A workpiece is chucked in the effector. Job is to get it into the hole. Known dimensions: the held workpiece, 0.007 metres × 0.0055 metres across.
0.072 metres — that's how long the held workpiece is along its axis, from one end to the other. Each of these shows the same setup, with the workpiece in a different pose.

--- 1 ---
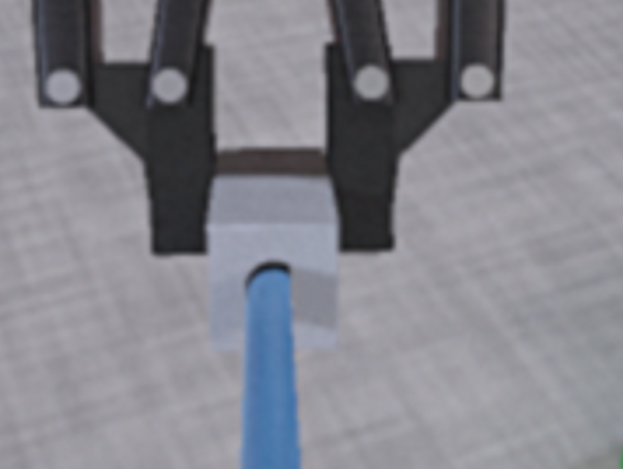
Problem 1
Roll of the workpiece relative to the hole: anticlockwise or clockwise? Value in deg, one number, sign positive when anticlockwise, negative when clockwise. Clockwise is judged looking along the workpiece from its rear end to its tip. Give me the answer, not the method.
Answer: 0

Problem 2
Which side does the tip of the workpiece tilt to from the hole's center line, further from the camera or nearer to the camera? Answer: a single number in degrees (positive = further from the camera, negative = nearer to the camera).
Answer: 0
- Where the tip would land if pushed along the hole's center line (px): (273, 289)
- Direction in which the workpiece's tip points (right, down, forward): [-0.02, -0.09, 1.00]

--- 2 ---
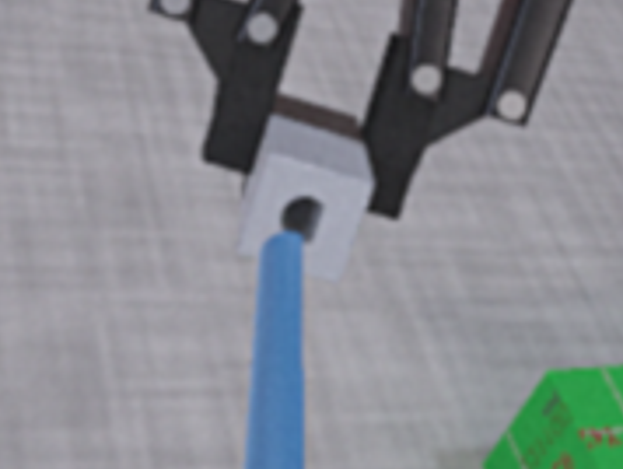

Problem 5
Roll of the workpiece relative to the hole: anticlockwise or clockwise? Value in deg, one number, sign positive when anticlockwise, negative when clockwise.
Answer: +18

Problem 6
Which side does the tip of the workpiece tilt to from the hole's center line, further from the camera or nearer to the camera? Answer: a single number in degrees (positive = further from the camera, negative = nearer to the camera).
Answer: -3
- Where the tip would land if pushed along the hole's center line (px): (284, 176)
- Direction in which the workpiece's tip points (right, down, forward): [0.00, -0.18, 0.98]

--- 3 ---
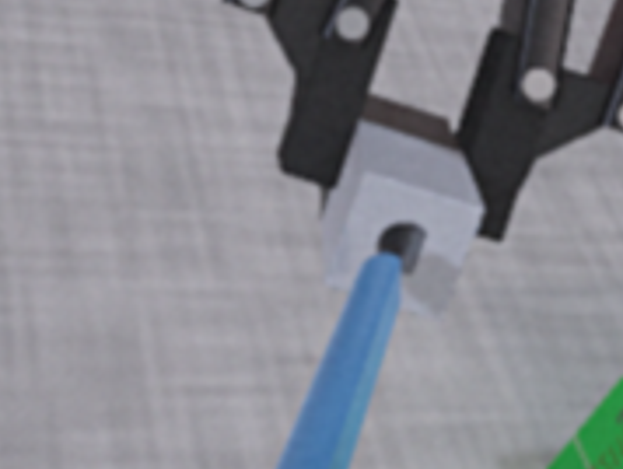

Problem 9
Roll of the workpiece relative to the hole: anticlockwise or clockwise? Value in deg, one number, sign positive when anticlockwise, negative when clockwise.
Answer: +19

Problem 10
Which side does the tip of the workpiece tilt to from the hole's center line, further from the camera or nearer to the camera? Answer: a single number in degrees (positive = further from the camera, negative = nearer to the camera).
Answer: +4
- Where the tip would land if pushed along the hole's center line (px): (379, 247)
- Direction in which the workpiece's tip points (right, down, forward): [0.20, -0.13, 0.97]

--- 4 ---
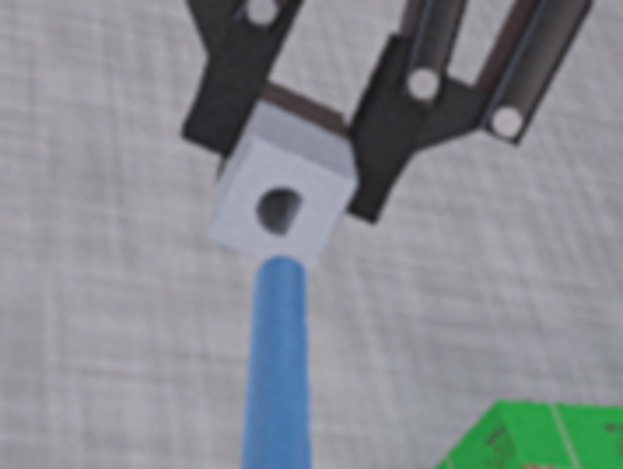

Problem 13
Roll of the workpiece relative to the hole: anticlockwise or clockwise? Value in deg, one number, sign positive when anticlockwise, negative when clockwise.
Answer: 0

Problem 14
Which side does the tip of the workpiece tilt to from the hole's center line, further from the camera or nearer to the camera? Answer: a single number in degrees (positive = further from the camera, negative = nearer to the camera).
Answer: 0
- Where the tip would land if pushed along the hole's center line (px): (281, 211)
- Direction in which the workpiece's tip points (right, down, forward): [0.00, -0.12, 0.99]

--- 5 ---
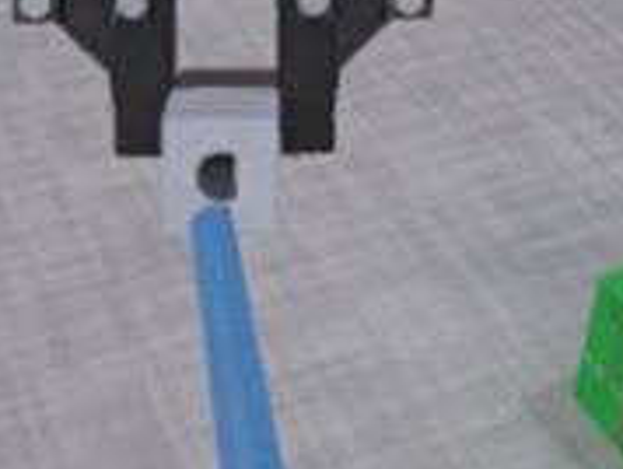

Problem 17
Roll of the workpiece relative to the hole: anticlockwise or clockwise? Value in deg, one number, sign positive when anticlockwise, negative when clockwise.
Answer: +4

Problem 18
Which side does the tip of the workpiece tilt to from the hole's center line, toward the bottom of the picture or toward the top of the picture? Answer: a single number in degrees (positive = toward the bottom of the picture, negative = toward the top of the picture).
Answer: -9
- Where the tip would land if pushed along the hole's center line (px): (222, 178)
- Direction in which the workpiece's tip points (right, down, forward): [-0.13, -0.24, 0.96]

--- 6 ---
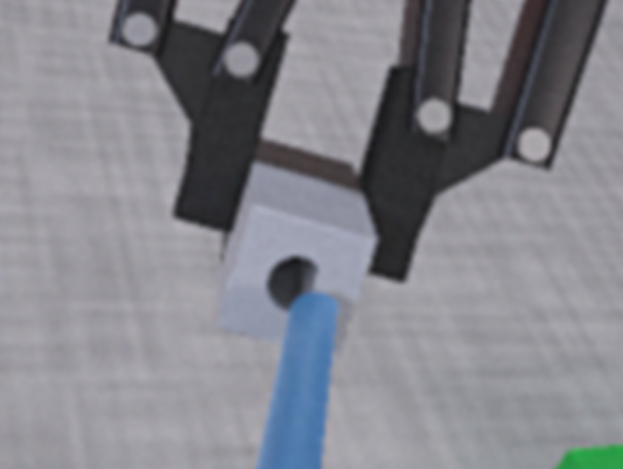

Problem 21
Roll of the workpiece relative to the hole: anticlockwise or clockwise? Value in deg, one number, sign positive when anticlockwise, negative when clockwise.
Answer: -1

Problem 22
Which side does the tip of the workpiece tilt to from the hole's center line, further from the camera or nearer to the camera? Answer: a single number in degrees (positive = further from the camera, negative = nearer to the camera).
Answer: +3
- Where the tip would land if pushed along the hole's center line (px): (315, 310)
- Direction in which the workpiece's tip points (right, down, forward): [0.06, -0.04, 1.00]

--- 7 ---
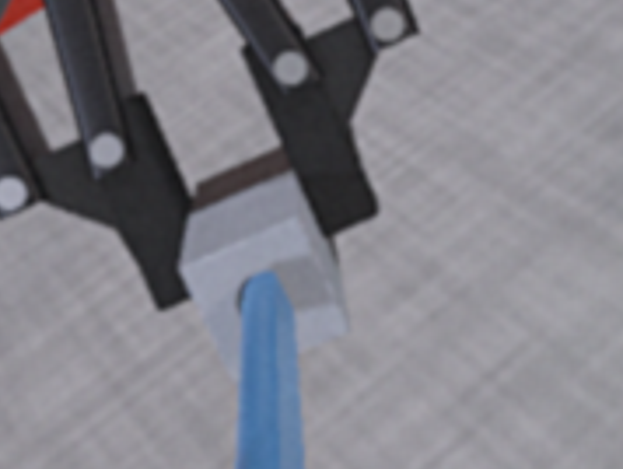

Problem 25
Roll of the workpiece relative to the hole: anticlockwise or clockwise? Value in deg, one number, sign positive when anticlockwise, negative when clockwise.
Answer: +2

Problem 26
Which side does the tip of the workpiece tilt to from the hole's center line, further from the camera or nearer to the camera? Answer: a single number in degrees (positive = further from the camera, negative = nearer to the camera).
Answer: 0
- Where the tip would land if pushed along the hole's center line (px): (270, 289)
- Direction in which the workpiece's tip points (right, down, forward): [-0.02, -0.09, 1.00]
